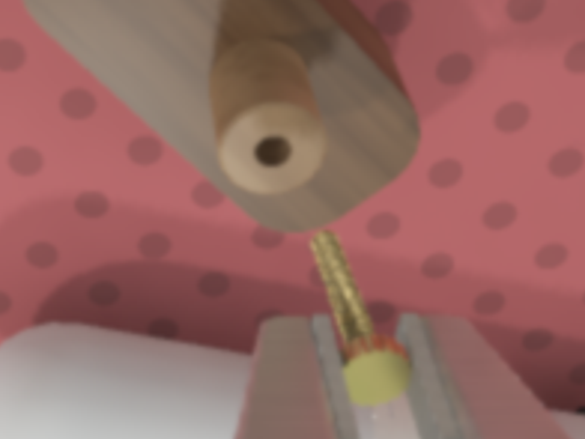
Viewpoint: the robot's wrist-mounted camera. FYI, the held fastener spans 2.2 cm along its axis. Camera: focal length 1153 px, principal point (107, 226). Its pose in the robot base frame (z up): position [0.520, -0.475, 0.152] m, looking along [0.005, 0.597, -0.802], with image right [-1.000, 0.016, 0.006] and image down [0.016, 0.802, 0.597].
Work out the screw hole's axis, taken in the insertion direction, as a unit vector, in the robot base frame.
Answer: [0.00, 0.00, -1.00]
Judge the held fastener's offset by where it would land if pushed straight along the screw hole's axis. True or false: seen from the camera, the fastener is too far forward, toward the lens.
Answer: False
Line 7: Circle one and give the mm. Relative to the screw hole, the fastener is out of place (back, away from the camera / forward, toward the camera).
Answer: Back, away from the camera, 9.8 mm
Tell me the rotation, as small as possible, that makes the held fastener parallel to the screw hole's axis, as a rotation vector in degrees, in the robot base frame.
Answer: [-1, 4, 0]
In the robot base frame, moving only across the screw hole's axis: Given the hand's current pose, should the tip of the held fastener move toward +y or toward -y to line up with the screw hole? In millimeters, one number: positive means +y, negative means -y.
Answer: -8.7
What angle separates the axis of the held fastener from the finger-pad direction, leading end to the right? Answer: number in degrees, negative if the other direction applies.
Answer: -4
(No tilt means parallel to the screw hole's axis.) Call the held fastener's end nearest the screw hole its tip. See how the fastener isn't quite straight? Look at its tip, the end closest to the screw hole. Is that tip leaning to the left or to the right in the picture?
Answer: Left
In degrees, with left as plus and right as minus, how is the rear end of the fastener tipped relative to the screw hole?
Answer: -4°
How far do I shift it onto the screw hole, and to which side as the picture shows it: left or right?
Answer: 3.1 mm to the left
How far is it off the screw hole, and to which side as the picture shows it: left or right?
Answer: 3.1 mm to the right
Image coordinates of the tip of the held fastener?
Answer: (324, 240)
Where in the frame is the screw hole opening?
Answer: (273, 151)
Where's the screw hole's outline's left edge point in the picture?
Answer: (254, 156)
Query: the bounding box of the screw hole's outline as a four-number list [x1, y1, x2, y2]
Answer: [253, 135, 292, 167]
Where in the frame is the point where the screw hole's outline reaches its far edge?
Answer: (276, 166)
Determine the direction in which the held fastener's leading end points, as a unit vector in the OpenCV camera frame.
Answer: [-0.07, -0.59, 0.81]
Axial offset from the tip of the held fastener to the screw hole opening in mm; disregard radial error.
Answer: 4.5 mm
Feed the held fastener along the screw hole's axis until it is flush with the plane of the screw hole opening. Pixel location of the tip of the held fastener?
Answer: (318, 215)
